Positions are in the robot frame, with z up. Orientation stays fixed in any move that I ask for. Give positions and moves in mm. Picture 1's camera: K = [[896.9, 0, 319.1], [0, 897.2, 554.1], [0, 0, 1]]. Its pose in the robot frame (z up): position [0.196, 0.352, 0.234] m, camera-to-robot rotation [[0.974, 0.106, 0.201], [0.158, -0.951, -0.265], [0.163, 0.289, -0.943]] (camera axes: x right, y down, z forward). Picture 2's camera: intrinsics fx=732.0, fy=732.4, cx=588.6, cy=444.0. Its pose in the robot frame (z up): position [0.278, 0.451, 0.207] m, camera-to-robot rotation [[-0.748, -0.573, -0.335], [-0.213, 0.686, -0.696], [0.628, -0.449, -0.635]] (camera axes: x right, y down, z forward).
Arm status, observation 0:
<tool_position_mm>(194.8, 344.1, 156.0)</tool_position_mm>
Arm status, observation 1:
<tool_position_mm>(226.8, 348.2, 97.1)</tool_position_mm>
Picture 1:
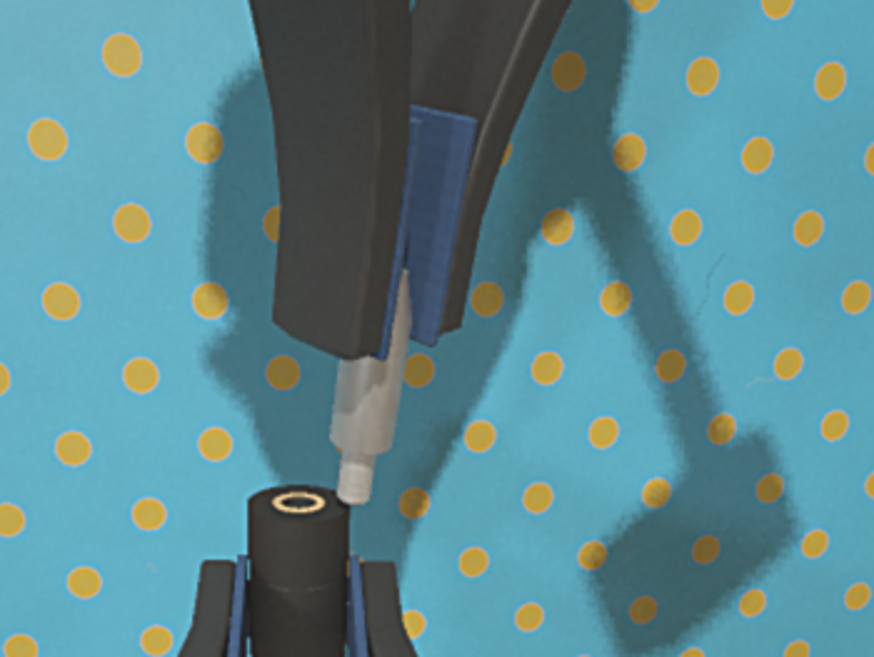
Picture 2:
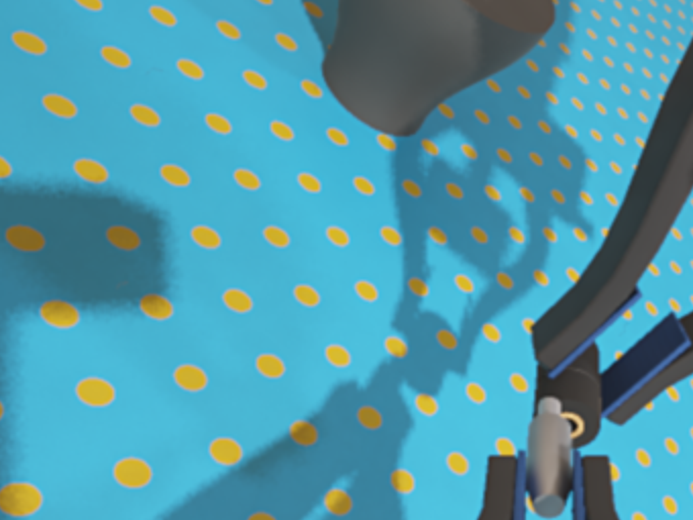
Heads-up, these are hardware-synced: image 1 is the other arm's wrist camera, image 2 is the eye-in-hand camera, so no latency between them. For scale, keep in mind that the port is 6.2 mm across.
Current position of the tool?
(226.8, 348.2, 97.1)
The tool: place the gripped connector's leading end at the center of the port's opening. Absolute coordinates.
(218.6, 345.6, 92.7)
